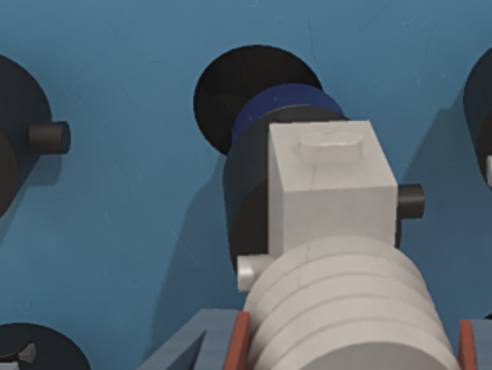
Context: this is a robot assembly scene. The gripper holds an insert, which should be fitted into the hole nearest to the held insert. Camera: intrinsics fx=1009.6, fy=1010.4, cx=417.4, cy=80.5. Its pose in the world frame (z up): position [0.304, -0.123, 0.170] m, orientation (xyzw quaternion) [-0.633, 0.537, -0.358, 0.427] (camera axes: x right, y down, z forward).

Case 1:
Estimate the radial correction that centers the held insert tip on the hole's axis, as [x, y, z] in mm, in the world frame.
[-1.3, 5.3, 5.0]
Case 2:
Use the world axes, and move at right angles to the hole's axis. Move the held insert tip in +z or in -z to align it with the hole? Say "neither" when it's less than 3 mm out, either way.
+z
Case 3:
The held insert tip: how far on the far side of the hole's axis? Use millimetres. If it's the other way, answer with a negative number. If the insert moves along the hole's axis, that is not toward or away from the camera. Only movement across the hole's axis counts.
4
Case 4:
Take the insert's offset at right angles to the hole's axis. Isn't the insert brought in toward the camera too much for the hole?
No
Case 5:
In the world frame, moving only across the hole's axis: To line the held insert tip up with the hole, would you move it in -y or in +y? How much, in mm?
5 mm +y
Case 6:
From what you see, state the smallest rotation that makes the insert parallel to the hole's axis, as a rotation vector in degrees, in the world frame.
[0, 0, -9]
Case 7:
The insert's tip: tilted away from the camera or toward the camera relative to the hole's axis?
Away
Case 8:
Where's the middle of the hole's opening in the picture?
[259, 106]
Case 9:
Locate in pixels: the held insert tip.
[290, 135]
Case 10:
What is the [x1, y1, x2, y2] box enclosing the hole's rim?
[193, 44, 325, 165]
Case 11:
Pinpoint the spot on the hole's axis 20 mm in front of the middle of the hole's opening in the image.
[250, 154]
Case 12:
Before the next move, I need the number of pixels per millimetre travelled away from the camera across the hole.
5.0
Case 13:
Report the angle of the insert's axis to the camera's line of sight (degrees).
25
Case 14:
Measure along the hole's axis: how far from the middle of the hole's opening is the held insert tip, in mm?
2 mm
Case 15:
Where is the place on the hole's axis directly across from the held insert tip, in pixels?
[258, 111]
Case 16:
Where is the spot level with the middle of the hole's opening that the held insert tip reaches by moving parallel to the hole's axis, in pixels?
[290, 130]
